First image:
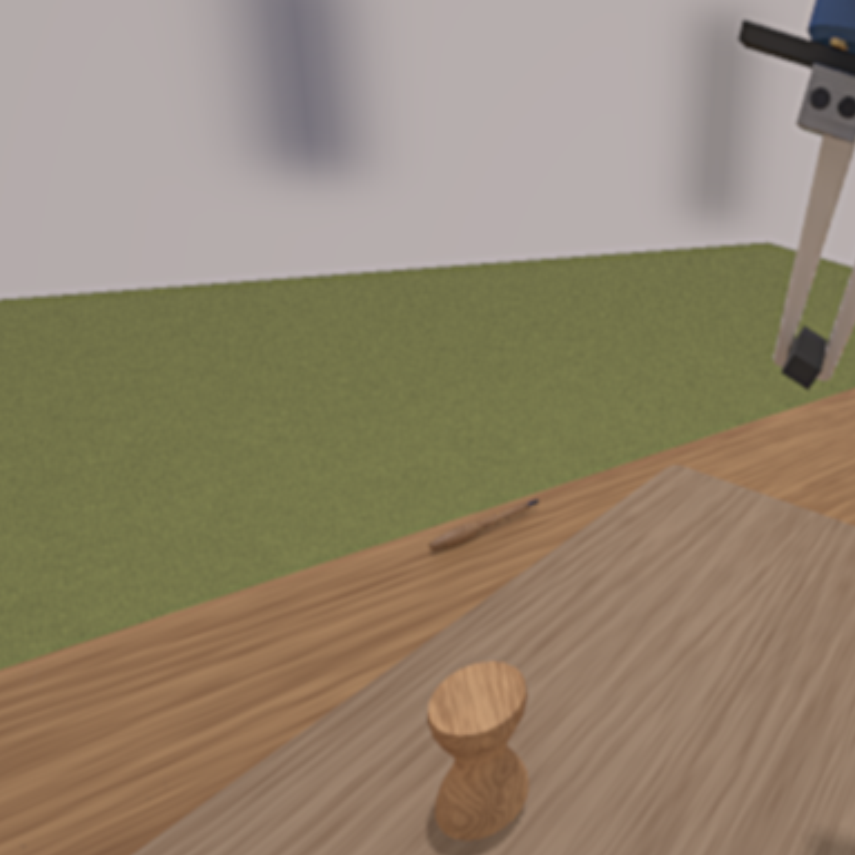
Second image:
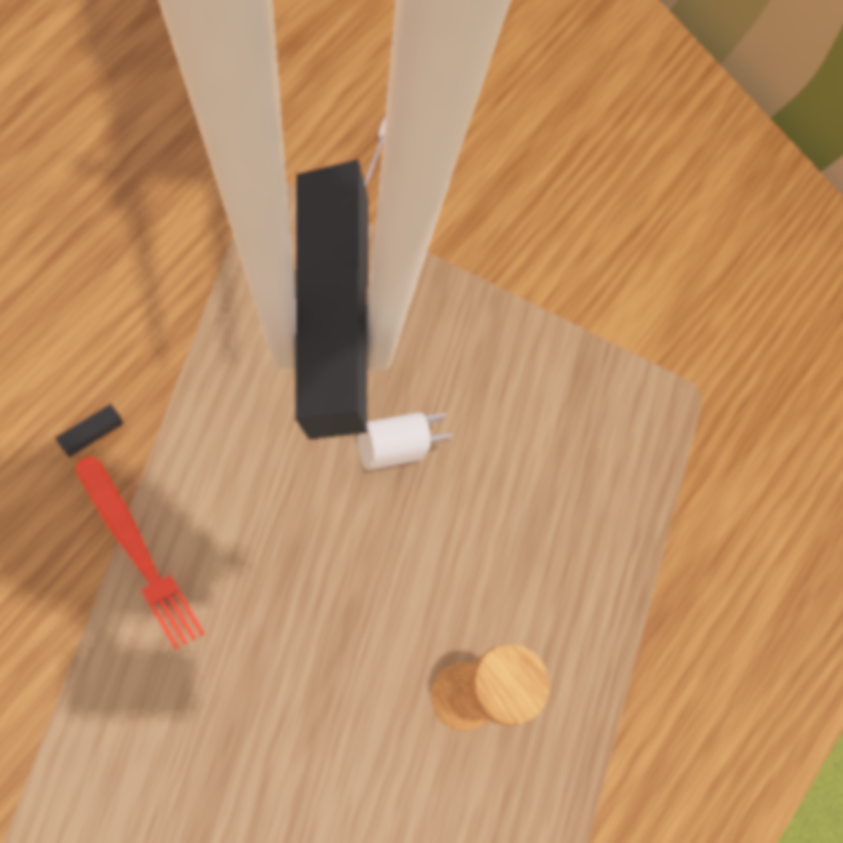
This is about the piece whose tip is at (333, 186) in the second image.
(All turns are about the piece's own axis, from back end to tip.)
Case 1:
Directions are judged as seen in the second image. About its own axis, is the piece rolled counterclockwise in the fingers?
yes
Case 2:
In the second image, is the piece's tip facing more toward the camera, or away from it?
away
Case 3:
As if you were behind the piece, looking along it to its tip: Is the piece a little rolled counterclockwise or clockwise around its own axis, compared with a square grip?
counterclockwise
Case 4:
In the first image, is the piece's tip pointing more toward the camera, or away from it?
toward
